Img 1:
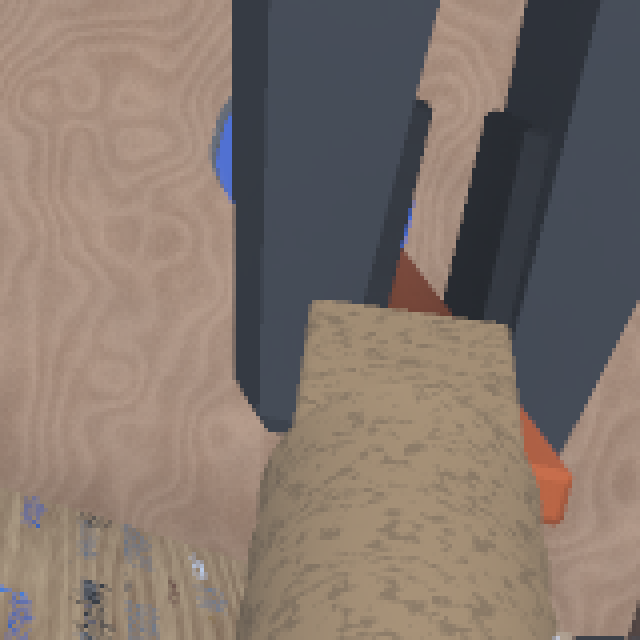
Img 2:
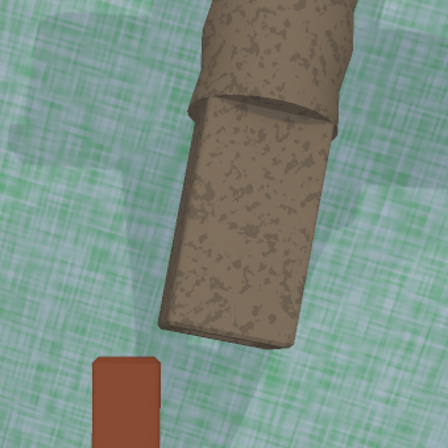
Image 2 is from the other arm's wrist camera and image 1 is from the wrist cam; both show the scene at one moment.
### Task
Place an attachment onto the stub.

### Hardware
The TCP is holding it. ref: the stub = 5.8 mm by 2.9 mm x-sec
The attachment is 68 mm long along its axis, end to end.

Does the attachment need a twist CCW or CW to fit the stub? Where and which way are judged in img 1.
It needs a 7° twist CW.
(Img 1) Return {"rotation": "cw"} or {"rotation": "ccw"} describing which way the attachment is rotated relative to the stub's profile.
{"rotation": "ccw"}
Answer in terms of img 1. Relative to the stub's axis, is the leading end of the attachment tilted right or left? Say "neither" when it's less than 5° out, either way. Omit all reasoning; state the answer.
right
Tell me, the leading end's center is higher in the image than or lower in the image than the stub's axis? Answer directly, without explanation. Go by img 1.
higher
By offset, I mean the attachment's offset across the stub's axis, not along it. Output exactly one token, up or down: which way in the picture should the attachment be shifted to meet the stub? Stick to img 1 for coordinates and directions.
down
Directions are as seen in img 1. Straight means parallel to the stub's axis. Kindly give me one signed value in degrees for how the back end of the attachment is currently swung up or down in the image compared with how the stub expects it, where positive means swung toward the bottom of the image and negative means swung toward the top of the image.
+2°
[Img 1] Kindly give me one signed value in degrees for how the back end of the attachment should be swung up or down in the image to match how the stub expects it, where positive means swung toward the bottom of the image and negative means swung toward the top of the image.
-2°
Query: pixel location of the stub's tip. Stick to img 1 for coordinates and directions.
(516, 492)
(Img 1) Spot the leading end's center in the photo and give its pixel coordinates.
(401, 377)
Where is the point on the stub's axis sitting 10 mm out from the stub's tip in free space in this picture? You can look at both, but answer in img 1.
(565, 566)
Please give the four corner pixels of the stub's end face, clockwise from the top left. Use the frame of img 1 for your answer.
(475, 465), (565, 483), (556, 519), (466, 501)
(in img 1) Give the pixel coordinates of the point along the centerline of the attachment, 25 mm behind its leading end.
(398, 590)
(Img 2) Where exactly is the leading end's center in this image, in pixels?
(222, 338)
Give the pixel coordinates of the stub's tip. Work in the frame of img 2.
(126, 356)
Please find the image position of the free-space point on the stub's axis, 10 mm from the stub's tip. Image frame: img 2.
(127, 238)
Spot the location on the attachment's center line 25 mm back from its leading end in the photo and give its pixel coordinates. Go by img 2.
(279, 27)
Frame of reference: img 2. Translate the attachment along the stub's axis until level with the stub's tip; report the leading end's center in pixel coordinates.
(221, 360)
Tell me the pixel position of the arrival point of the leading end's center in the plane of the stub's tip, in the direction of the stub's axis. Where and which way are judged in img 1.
(395, 367)
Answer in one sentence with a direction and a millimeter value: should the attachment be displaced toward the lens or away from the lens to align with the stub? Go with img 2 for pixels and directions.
It should be displaced 4.8 mm away from the lens.
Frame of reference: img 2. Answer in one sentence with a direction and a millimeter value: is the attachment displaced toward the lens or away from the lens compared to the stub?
It is displaced 4.8 mm toward the lens.
